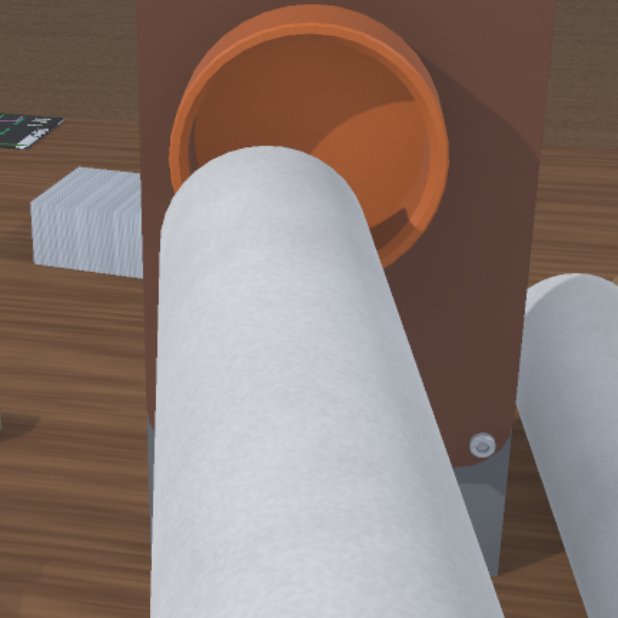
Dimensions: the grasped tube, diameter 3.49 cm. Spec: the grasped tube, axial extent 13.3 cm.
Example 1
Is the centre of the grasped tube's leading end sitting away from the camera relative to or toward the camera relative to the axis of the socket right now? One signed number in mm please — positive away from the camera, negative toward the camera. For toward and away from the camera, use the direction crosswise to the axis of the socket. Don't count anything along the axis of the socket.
+14.2
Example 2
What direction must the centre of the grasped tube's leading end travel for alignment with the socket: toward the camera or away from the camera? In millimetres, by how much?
Toward, 14.2 mm
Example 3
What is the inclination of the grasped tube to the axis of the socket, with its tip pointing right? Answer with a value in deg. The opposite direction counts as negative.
-6
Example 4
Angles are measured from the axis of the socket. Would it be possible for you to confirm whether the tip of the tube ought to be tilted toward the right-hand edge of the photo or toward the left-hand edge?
It ought to be tilted toward the right-hand edge.
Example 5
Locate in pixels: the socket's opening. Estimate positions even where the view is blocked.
[307, 162]
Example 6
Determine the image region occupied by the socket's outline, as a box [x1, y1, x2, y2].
[187, 43, 430, 273]
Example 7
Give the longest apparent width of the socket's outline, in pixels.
243 px
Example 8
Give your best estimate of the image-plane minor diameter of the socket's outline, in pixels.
230 px
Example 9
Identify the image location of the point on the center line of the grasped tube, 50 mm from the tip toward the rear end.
[284, 381]
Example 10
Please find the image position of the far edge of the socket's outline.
[295, 273]
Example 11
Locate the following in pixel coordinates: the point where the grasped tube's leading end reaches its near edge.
[273, 146]
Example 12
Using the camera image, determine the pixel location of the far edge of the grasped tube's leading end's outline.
[254, 338]
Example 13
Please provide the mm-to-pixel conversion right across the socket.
6.1
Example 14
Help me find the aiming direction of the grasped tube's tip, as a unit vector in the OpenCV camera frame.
[0.00, -0.43, 0.91]
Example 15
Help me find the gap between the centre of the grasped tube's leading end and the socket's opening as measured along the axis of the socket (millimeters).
3.0 mm
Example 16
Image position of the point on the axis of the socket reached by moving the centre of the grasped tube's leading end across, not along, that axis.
[307, 168]
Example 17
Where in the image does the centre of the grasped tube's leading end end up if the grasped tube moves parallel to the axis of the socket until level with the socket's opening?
[264, 238]
